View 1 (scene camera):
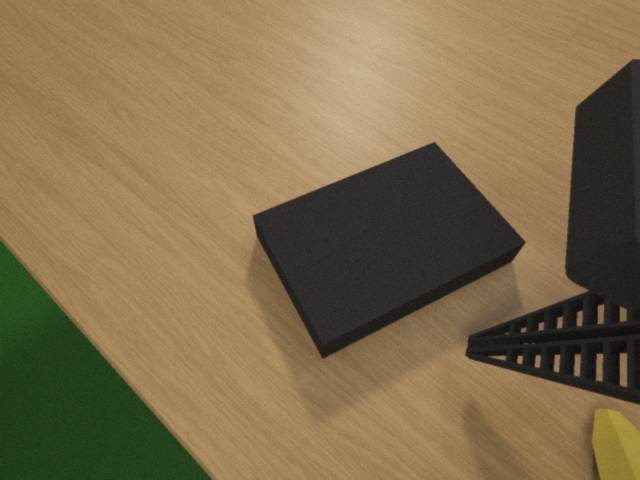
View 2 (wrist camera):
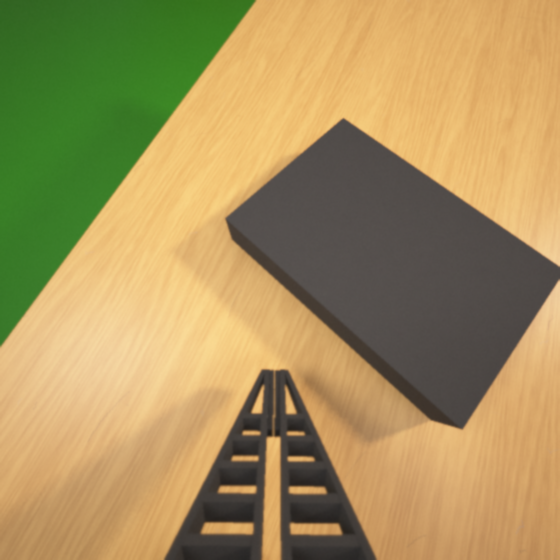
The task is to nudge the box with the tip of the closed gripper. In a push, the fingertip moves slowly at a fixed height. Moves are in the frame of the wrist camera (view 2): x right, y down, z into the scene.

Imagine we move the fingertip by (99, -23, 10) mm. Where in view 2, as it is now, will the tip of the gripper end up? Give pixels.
(487, 316)

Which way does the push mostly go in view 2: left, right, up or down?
right

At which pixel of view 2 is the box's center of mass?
(382, 253)

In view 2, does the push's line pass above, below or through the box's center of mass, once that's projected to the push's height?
Below it

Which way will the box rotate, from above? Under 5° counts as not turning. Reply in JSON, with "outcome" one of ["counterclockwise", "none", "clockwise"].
{"outcome": "counterclockwise"}

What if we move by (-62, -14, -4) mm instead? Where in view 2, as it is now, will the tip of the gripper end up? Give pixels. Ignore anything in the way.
(125, 343)

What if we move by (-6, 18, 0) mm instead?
(260, 415)

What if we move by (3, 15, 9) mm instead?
(282, 399)
